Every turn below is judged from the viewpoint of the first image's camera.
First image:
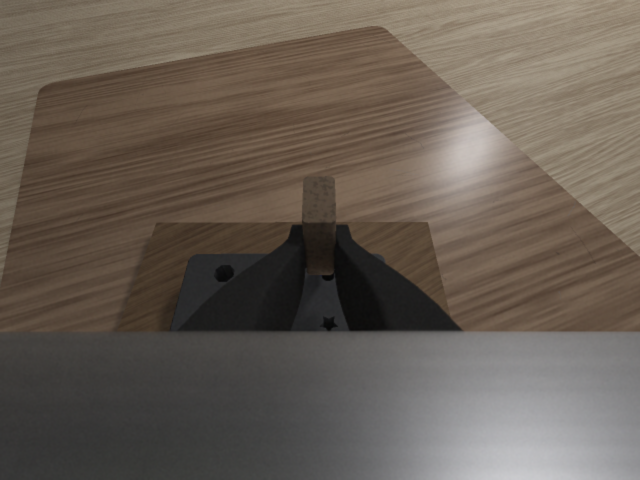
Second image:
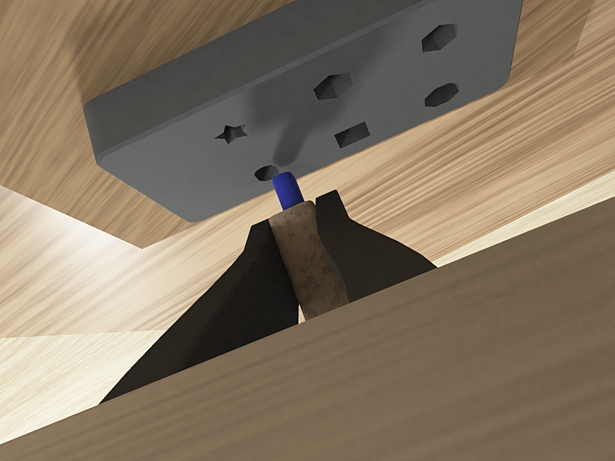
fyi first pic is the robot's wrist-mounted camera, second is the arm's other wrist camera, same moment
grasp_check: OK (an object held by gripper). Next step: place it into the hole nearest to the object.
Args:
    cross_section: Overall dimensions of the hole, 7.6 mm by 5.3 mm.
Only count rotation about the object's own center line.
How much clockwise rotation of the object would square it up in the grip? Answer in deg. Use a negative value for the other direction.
0
